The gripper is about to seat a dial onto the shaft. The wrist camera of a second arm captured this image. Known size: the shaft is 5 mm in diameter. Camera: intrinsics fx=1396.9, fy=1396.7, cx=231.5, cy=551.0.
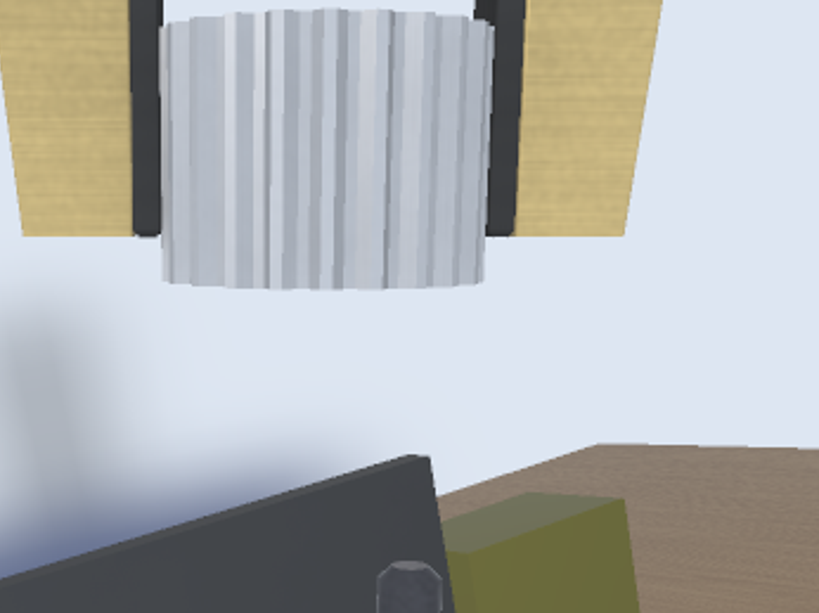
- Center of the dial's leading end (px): (321, 280)
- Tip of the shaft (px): (410, 565)
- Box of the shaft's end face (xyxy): [391, 560, 428, 569]
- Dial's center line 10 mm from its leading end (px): (323, 138)
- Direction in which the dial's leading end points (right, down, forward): [0.00, 0.97, 0.24]
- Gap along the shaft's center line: 22.0 mm
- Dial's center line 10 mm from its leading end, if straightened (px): (323, 138)
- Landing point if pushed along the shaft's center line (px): (317, 571)
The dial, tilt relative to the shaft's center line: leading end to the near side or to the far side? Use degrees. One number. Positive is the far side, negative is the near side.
0
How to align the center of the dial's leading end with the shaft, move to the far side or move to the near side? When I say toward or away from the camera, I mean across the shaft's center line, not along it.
Far side
